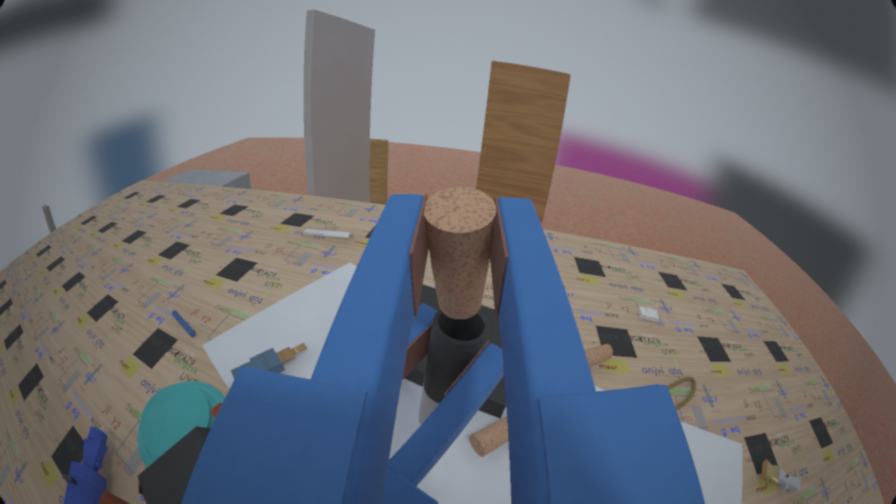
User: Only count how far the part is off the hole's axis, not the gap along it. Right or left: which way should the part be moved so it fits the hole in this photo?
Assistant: right

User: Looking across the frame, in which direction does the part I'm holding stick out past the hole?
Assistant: To the left.

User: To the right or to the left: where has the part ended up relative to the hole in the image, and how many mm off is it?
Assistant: To the left, 2 mm

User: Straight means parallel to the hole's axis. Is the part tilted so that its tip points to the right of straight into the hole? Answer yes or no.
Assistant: yes

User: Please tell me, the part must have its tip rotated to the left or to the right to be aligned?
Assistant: To the left.

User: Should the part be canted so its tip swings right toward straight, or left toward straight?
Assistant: Left

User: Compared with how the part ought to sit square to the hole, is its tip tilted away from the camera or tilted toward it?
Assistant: Away from the camera

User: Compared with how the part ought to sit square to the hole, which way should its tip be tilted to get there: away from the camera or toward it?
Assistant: Toward it

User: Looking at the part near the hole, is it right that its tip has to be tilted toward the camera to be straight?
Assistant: Yes
